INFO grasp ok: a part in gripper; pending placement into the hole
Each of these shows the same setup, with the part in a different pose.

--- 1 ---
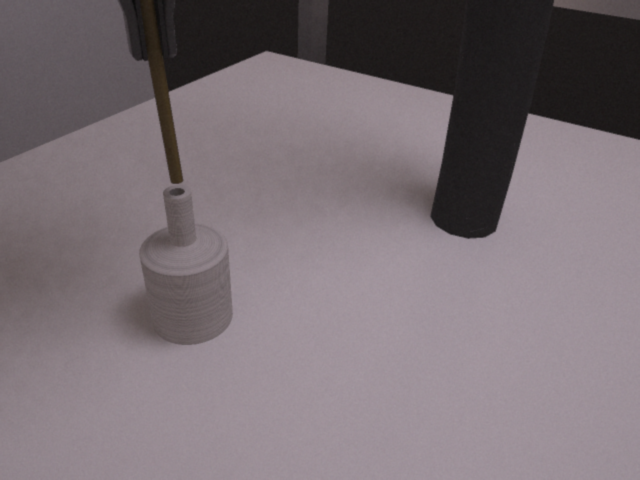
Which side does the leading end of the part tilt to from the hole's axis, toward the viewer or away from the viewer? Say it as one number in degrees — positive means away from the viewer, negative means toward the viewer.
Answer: 0
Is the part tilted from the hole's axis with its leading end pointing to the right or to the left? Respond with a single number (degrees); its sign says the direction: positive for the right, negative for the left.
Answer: 2
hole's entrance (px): (177, 191)
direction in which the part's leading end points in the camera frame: [-0.01, 0.80, 0.60]

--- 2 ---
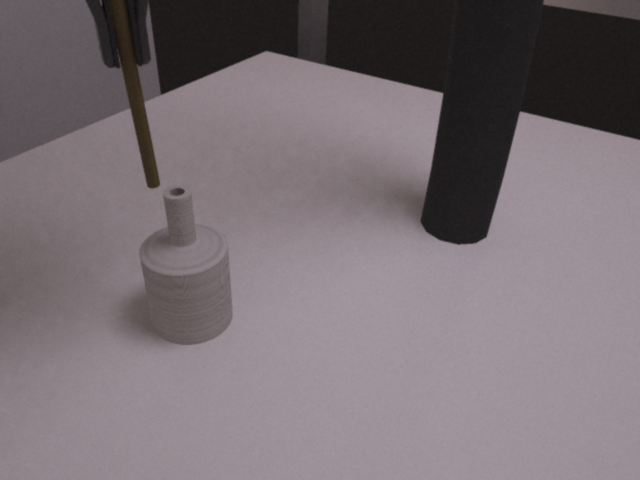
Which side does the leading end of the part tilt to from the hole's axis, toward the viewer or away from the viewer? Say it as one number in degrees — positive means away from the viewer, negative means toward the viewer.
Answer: 5
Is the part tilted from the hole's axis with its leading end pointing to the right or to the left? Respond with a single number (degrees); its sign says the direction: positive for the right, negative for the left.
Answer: 2
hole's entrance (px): (177, 191)
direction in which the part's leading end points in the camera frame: [-0.03, 0.75, 0.66]

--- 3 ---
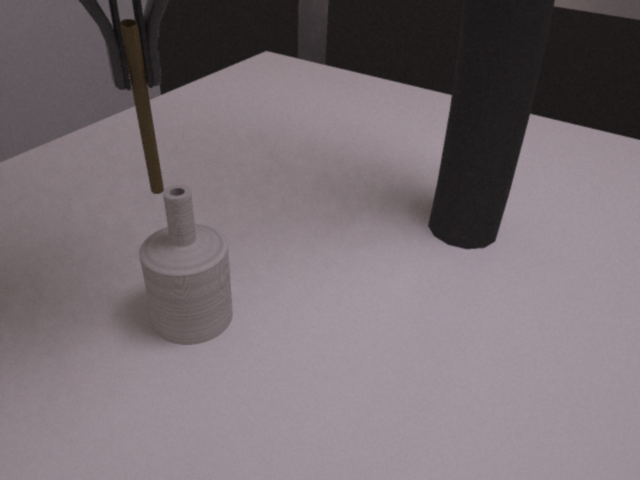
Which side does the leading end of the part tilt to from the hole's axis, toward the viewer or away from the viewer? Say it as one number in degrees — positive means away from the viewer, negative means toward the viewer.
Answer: 15
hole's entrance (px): (177, 191)
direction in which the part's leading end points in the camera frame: [-0.11, 0.63, 0.77]

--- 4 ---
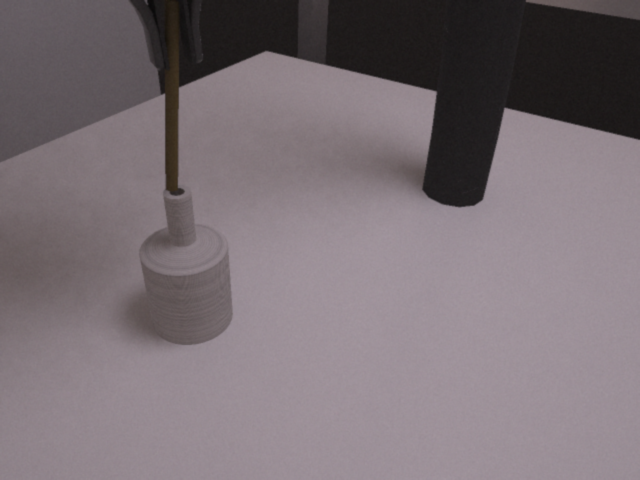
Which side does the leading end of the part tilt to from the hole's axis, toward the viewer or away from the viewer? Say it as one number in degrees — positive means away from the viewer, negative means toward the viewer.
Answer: -7
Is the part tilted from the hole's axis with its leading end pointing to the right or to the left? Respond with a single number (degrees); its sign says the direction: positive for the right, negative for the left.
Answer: -7
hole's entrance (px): (177, 191)
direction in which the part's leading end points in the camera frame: [-0.13, 0.88, 0.46]

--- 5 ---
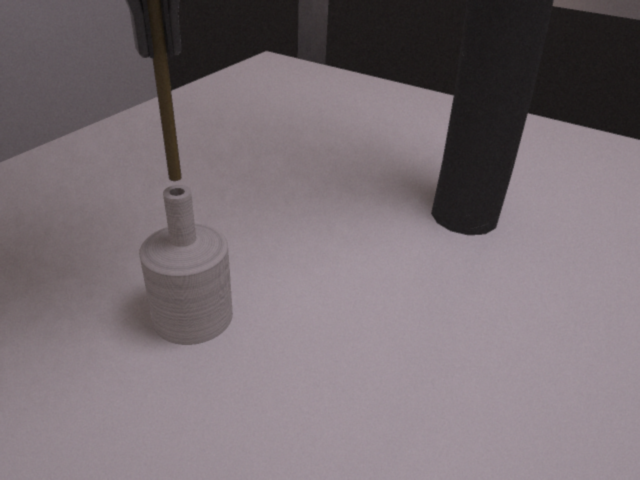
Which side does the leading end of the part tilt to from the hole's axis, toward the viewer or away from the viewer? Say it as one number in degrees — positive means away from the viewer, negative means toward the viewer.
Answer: 0
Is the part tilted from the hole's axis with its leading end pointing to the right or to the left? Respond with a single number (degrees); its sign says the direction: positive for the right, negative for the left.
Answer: 0
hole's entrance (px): (177, 191)
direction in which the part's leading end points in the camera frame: [-0.04, 0.81, 0.59]
